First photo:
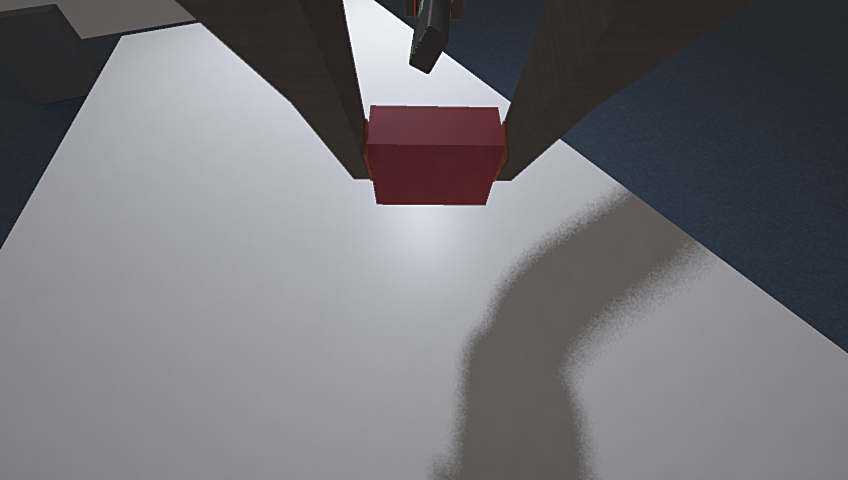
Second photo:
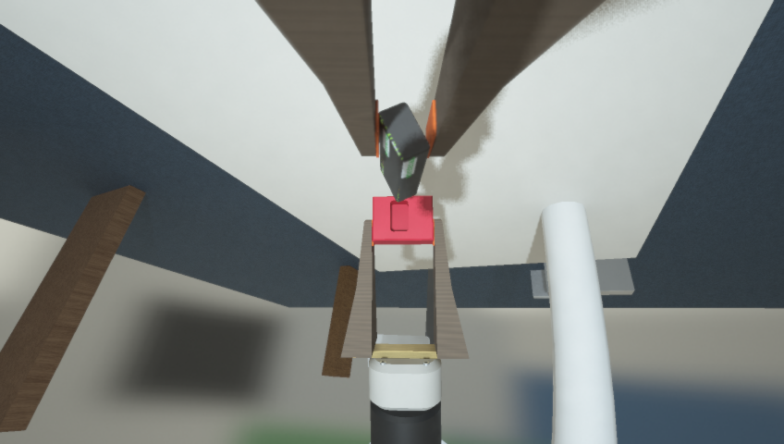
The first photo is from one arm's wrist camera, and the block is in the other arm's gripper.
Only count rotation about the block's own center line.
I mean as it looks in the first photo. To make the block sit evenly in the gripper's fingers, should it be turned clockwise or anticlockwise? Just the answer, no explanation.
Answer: anticlockwise
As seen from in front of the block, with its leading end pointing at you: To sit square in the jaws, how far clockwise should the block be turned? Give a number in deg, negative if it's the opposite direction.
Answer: -25
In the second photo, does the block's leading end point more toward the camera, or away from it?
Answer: away
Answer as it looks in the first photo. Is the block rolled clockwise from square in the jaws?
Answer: yes
